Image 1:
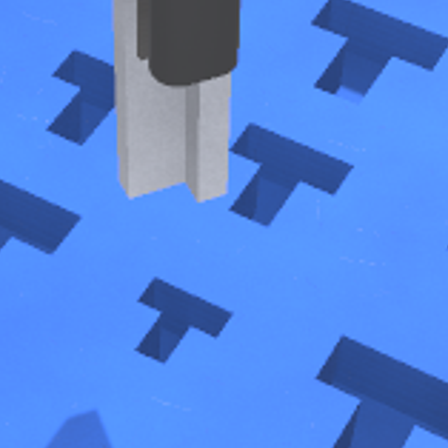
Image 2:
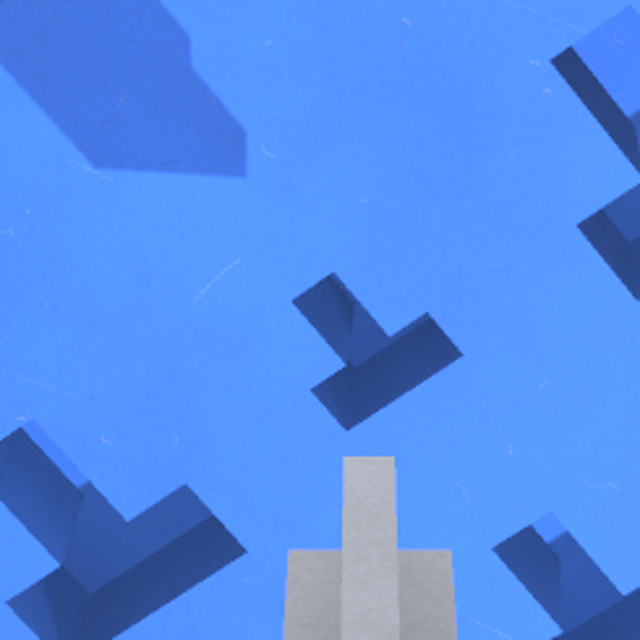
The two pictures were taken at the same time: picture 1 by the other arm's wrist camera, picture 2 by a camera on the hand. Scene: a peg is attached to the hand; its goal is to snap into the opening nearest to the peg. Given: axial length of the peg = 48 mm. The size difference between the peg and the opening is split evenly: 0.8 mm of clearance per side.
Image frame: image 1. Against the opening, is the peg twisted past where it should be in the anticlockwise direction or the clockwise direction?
clockwise

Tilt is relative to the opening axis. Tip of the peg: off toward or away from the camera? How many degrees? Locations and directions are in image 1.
Toward, 3°

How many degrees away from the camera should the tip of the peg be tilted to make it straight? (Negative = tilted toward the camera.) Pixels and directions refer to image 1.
3°

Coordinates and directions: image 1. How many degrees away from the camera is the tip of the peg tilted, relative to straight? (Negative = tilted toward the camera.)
-3°

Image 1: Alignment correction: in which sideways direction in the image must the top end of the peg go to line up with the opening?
Right

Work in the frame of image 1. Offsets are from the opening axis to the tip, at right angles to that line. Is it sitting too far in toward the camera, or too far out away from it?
Too far out away from it

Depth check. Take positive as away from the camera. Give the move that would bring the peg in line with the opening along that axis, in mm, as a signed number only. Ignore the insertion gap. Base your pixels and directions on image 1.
-2.9

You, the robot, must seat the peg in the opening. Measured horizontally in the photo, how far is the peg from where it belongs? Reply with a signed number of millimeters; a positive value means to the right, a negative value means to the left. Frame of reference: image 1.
-2.7 mm

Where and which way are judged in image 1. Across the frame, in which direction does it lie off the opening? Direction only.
left
